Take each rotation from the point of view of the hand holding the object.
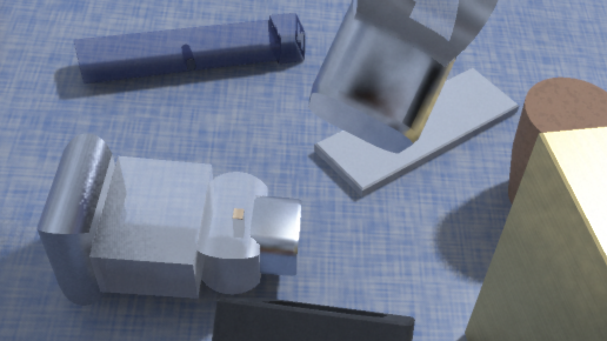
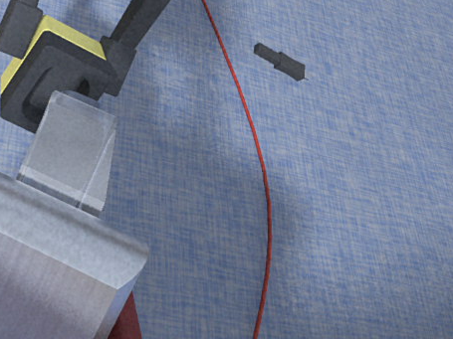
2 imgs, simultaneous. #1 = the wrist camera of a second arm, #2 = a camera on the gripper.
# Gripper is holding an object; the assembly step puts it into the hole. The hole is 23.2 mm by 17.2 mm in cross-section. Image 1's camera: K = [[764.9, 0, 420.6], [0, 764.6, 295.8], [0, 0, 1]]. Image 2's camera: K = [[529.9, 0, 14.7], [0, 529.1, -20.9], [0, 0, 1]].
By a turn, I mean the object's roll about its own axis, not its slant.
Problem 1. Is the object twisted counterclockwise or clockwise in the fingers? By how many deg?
Counterclockwise, 12.4°
